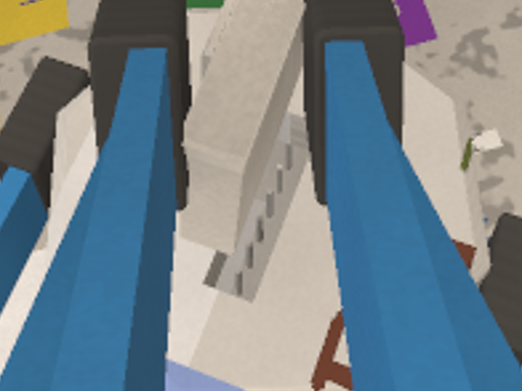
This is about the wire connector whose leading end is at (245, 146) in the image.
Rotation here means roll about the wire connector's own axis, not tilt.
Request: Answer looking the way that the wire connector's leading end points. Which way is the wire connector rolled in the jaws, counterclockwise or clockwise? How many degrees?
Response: clockwise, 21°
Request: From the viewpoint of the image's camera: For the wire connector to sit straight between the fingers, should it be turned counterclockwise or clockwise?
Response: counterclockwise
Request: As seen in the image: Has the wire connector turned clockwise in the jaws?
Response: yes
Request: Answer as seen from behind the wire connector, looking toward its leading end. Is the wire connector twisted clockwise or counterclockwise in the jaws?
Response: clockwise
